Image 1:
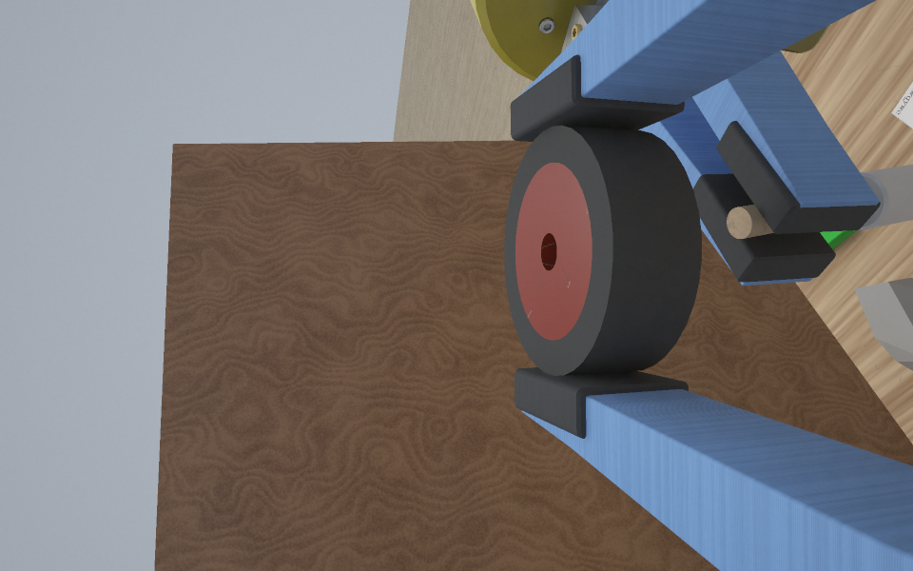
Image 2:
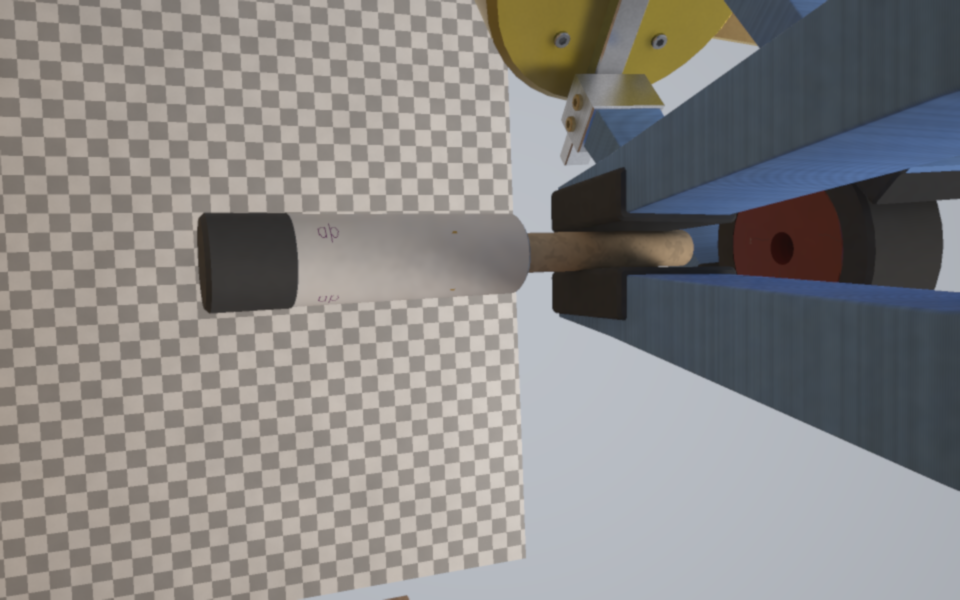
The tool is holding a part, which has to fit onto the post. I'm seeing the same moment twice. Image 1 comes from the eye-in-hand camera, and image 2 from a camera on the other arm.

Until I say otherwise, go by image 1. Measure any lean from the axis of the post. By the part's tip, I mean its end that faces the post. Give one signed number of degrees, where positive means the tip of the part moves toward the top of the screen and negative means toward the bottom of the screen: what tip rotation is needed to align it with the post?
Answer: 9.2

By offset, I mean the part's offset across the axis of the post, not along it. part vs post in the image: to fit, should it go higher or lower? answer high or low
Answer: high

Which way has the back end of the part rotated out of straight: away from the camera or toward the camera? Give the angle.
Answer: Away from the camera, 4.6°
